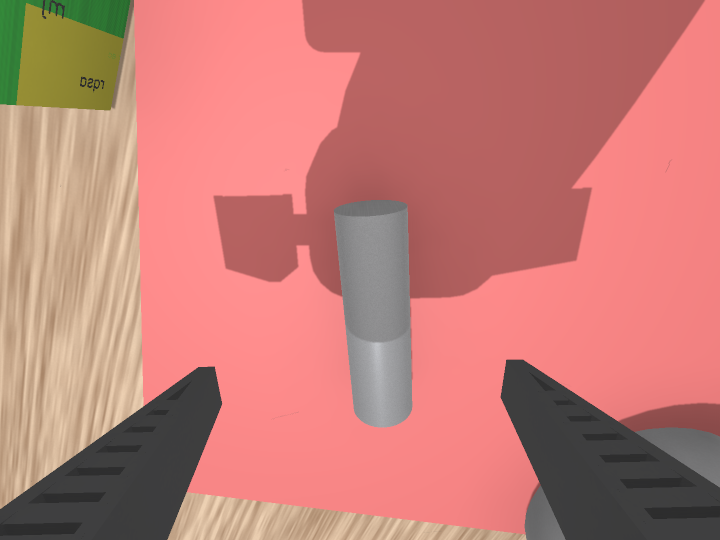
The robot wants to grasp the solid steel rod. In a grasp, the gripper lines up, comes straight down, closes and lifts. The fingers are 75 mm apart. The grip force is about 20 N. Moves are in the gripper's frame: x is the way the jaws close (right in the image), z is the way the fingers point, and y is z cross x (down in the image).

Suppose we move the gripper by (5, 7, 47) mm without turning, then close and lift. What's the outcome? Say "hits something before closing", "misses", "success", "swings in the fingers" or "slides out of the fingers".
success
